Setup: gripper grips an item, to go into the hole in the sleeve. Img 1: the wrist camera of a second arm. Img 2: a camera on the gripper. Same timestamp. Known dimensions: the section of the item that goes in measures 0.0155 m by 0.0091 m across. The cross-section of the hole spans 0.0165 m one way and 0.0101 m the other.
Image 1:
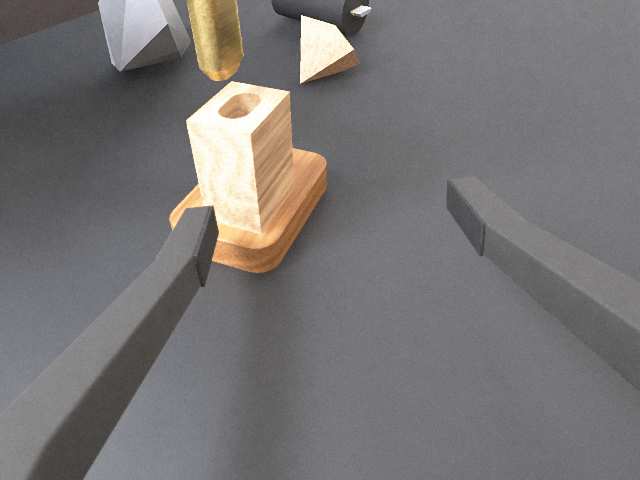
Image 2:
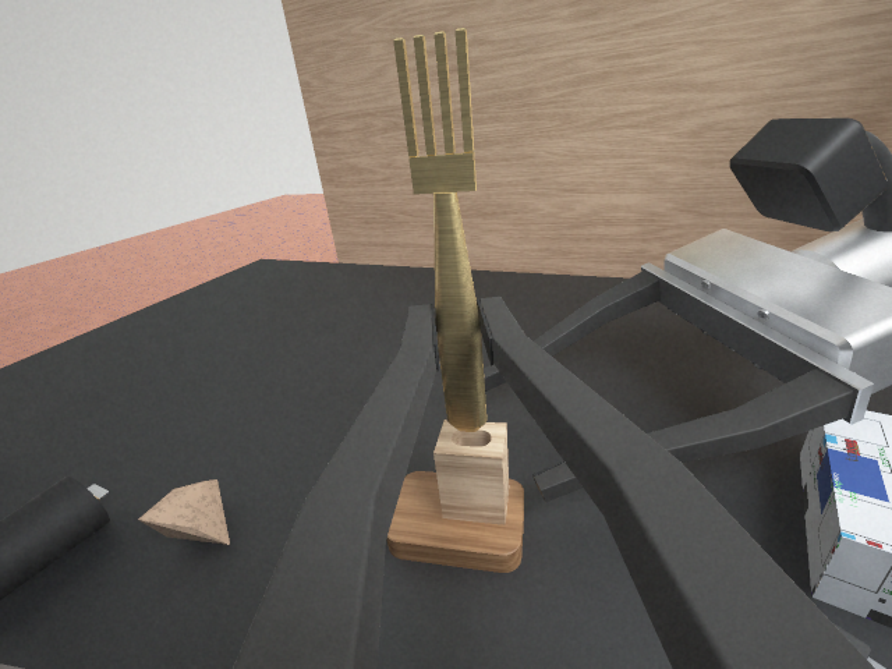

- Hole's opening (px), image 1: (240, 105)
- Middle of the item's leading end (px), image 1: (223, 74)
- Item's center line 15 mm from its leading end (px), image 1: (215, 21)
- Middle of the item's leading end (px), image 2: (467, 427)
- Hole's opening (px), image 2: (471, 437)
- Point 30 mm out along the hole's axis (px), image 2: (465, 375)
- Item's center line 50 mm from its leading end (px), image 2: (456, 311)
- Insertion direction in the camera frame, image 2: [0.10, 0.88, 0.46]
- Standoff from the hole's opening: 9.0 mm
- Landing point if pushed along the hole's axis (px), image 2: (469, 444)
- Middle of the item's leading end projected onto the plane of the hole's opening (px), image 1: (227, 102)

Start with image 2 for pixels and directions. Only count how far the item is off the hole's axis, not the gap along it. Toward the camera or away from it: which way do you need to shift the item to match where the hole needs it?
Away

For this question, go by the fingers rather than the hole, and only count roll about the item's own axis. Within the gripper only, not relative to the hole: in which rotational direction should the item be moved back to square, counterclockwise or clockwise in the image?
Counterclockwise

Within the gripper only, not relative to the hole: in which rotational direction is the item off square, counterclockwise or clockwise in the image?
Clockwise

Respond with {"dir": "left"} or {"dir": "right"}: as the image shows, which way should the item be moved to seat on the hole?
{"dir": "right"}

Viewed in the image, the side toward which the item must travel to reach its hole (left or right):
Right

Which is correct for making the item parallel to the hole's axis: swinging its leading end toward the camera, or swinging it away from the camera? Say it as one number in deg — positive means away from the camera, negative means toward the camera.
-1

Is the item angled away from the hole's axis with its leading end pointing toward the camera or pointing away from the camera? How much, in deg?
Away, 1 deg

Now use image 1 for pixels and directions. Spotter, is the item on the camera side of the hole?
No

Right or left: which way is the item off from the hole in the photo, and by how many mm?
Left, 3.5 mm

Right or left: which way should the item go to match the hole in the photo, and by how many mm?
Right, 3.5 mm
